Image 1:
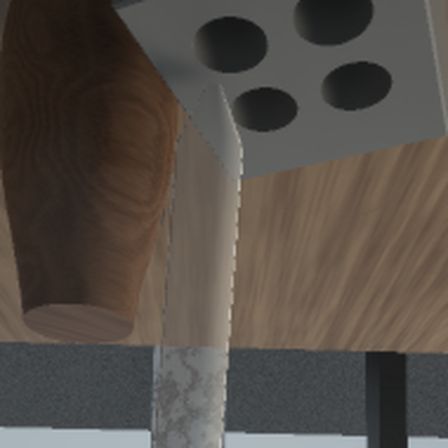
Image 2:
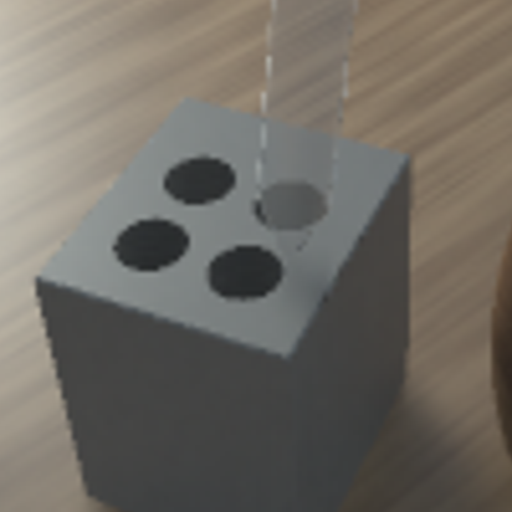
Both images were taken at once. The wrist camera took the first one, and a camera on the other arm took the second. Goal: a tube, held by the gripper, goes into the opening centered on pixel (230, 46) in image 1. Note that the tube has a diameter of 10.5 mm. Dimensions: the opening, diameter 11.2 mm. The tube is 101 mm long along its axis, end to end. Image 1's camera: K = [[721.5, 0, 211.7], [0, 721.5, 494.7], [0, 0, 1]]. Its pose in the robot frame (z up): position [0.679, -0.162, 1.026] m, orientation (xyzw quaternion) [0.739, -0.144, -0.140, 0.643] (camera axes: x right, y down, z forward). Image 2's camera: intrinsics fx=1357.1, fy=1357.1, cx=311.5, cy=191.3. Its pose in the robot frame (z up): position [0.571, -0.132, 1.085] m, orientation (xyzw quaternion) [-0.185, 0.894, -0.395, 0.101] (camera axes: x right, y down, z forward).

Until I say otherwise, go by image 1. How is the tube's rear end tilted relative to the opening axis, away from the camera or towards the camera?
Away

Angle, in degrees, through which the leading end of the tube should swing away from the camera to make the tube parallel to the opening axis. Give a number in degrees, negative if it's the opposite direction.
6

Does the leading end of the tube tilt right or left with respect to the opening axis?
Right

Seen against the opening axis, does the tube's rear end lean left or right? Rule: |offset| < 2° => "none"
Left

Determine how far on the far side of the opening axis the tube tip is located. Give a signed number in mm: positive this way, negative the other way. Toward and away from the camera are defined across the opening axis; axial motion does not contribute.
6.7

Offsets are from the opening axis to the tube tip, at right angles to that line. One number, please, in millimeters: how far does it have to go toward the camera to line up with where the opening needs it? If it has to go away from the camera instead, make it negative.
+6.7 mm
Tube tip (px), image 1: [213, 88]
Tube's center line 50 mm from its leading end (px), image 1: [190, 404]
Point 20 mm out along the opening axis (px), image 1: [227, 171]
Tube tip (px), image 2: [289, 249]
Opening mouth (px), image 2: [244, 272]
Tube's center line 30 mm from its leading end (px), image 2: [306, 79]
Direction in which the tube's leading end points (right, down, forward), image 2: [-0.08, 0.77, 0.64]
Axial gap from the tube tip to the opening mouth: 1.8 mm
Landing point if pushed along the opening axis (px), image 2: [290, 257]
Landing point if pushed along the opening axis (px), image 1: [214, 77]

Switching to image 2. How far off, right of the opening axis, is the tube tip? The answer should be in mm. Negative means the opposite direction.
6.7
